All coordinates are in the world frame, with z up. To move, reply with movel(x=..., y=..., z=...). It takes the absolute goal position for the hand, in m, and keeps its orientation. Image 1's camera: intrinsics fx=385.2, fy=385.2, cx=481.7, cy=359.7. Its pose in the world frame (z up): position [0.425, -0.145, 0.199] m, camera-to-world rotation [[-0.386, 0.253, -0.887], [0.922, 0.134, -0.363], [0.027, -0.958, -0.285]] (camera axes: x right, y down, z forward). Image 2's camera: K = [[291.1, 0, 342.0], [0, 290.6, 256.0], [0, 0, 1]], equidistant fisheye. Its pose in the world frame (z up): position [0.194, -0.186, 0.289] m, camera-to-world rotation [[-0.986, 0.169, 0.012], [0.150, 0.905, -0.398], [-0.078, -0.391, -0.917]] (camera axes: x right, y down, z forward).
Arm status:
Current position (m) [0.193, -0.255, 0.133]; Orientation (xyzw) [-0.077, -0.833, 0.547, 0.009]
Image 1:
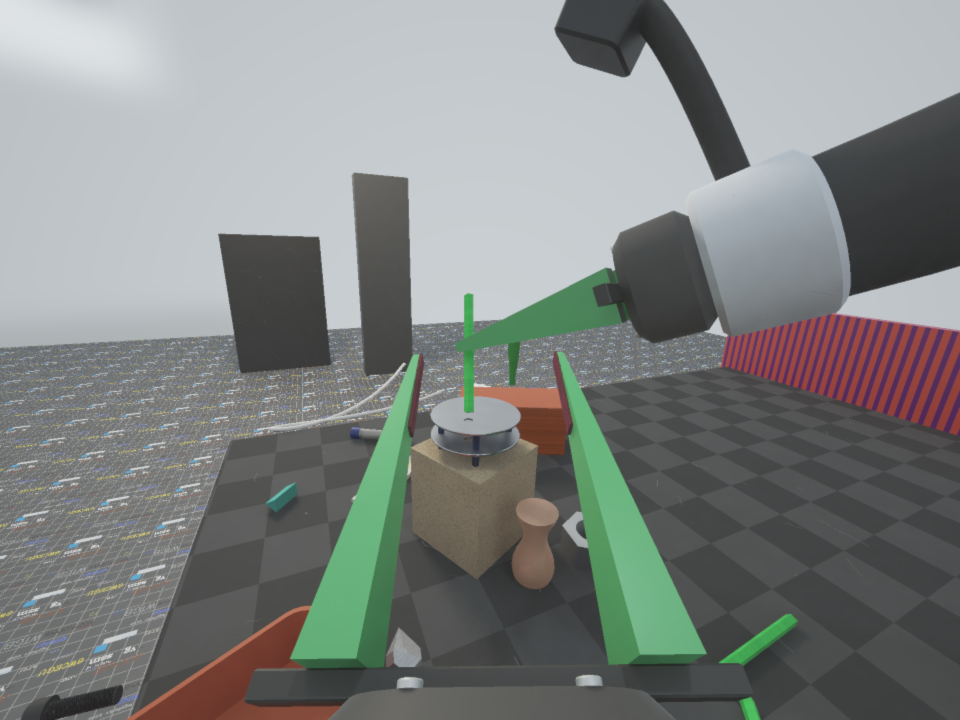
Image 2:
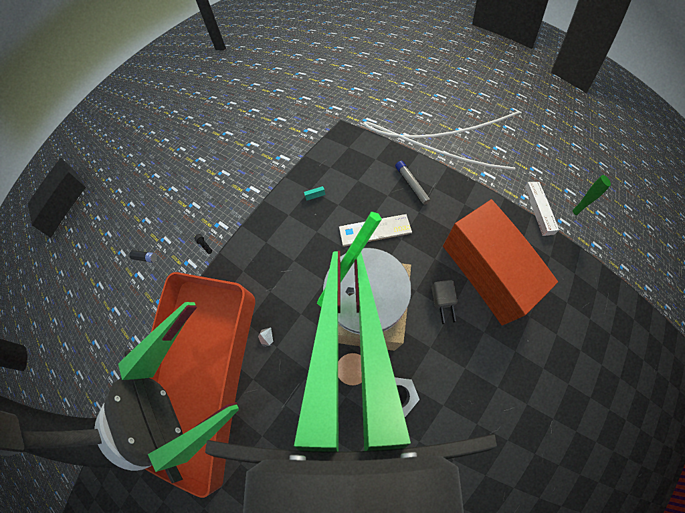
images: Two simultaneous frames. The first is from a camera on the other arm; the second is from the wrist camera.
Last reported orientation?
[-0.077, -0.833, 0.547, 0.009]
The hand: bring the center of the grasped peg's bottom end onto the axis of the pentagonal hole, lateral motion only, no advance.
movel(x=0.172, y=-0.265, z=0.133)
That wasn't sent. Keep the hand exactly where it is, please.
movel(x=0.193, y=-0.255, z=0.133)
